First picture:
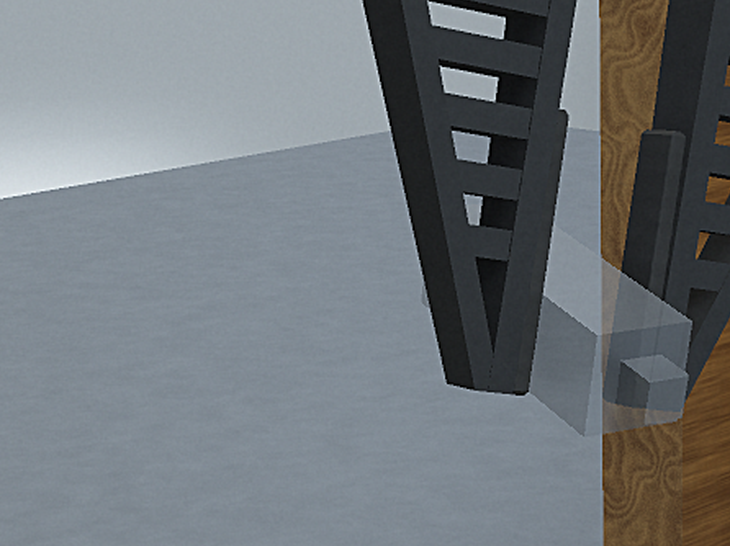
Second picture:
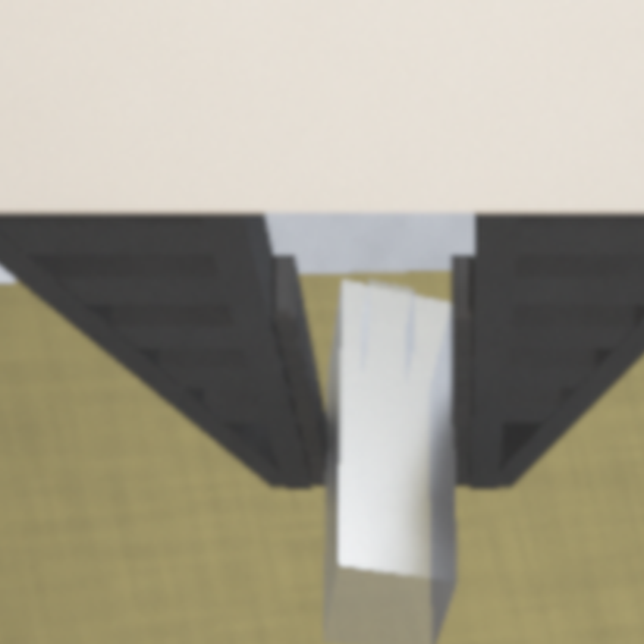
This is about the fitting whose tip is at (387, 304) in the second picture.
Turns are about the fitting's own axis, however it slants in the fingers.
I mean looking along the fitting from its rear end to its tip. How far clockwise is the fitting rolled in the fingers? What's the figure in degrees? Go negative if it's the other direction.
13.7
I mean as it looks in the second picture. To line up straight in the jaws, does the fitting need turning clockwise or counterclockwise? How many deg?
Counterclockwise, 13.7°
